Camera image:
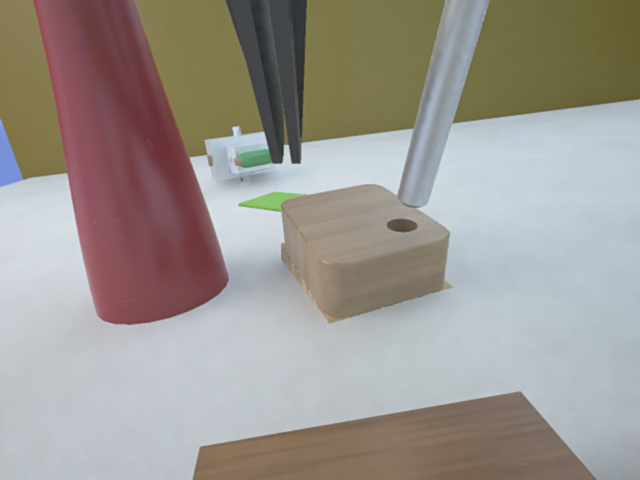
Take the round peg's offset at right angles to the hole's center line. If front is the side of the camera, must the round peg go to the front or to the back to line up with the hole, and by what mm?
To the back, 3.1 mm.

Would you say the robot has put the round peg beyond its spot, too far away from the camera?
No

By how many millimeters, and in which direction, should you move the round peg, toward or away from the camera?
3.1 mm away from the camera

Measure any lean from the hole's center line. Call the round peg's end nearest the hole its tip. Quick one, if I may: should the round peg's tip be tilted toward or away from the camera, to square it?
Toward

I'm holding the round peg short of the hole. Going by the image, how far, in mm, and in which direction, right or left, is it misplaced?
2.6 mm, right

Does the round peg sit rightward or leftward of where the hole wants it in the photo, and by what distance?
Rightward, 2.6 mm

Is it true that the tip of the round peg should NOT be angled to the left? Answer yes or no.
yes

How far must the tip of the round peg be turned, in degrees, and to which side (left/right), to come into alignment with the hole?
10 degrees, right

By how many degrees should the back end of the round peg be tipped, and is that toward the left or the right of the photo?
10°, toward the left.
